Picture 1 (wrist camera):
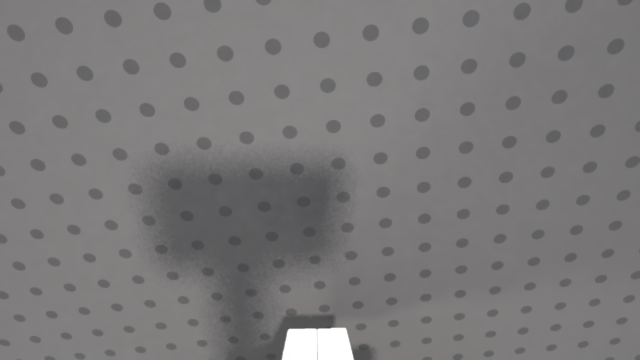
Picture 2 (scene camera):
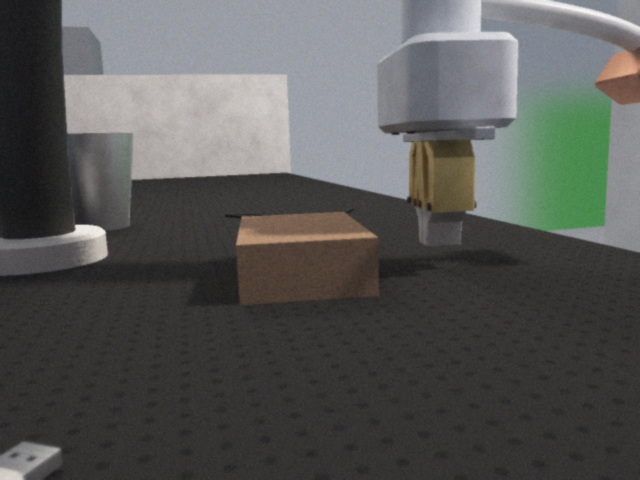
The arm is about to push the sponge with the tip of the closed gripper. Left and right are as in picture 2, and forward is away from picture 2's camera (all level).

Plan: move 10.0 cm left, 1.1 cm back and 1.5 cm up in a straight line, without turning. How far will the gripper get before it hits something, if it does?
About 4.0 cm
